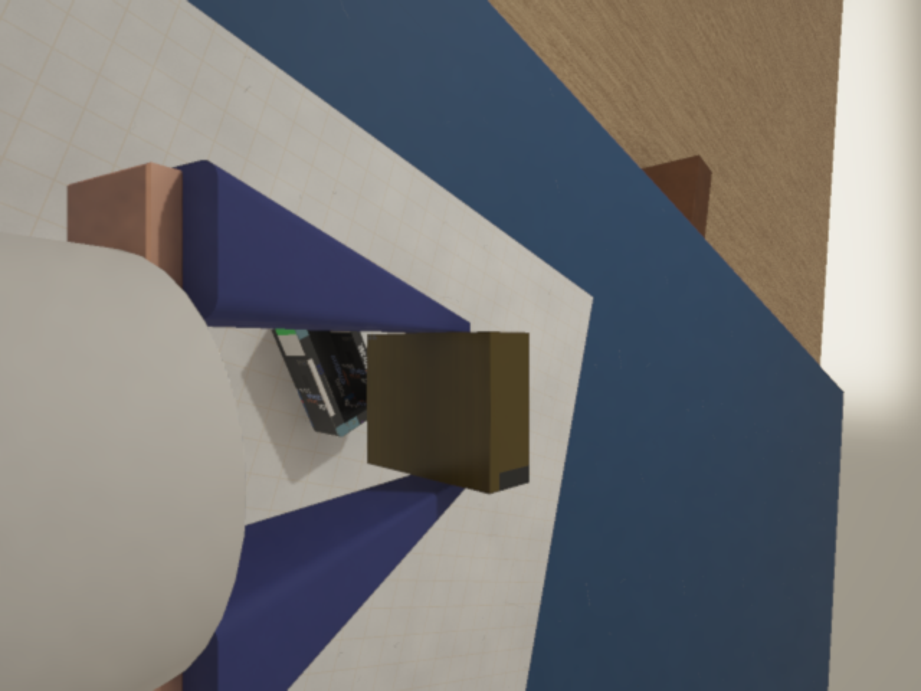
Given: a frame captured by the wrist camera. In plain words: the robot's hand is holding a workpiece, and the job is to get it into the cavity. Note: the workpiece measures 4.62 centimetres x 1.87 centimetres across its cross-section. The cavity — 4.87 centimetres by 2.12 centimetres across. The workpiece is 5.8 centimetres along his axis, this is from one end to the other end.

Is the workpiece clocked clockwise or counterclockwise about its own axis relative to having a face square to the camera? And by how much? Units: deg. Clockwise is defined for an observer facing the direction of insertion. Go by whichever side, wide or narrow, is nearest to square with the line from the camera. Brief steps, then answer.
Across its leading end, its midline runs from [387, 459] to [387, 334]
Square to the camera, that would run from [380, 460] to [394, 335]
So it's rolled about 9° counterclockwise
Final answer: 9° counterclockwise
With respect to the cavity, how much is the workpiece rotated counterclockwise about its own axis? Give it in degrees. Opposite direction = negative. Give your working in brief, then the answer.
Across its leading end, its midline runs from [387, 459] to [387, 334]
Matched to the cavity, that would run from [407, 450] to [366, 339]
So it's rolled about 25° clockwise
Final answer: -25
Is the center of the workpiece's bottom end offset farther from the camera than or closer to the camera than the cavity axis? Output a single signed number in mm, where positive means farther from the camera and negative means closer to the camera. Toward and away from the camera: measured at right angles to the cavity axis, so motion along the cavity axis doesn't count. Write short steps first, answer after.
Leading end at [387, 397], cavity at [344, 367]
Gap along the axis ≈ 59.3 mm
Pushed straight in, it lands at [304, 388]
Its miss has a component of 37.3 px closer to the camera
Scale that way ≈ 1.9 px/mm
Offset = 37.3 / 1.9 = 19.6 mm
Final answer: -19.6
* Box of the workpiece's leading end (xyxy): [366, 334, 407, 463]
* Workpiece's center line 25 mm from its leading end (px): [433, 401]
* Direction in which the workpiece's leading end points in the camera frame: [-0.72, 0.00, 0.70]
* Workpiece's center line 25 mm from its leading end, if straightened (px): [433, 401]
